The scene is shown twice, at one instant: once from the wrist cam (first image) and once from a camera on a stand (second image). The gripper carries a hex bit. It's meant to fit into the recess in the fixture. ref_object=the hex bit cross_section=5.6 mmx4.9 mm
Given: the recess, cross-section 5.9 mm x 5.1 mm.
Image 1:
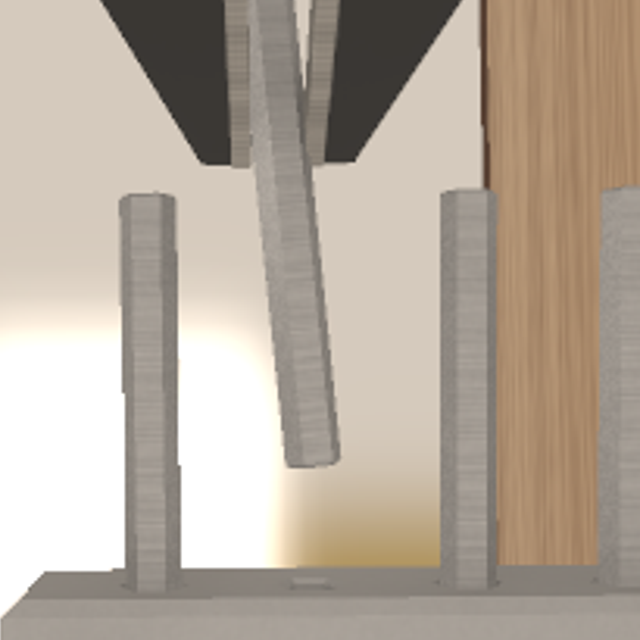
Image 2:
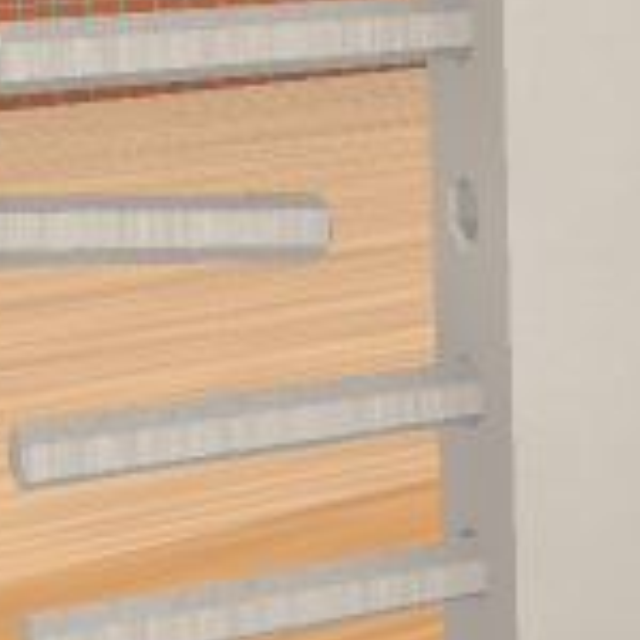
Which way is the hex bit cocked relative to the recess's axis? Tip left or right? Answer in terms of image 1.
Right
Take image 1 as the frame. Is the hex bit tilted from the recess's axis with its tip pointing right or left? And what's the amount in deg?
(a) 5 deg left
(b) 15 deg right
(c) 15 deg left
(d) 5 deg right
d
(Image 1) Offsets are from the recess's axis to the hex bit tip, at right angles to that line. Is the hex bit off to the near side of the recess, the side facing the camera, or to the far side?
near
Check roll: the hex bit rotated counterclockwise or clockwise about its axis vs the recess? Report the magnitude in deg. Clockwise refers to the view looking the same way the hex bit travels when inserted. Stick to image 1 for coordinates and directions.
10 deg counterclockwise
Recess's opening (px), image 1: (310, 583)
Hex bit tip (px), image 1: (313, 465)
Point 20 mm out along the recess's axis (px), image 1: (309, 384)
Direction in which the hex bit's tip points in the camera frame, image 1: [0.11, 0.99, 0.06]
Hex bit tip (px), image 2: (322, 226)
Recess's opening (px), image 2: (462, 210)
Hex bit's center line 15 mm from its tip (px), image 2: (145, 229)
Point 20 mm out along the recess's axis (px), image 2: (235, 235)
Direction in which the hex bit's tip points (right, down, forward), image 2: [0.88, -0.01, 0.48]
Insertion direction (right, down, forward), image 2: [0.88, -0.10, 0.46]
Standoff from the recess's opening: 12.0 mm
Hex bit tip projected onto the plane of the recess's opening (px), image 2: (456, 211)
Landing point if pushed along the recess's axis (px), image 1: (314, 586)
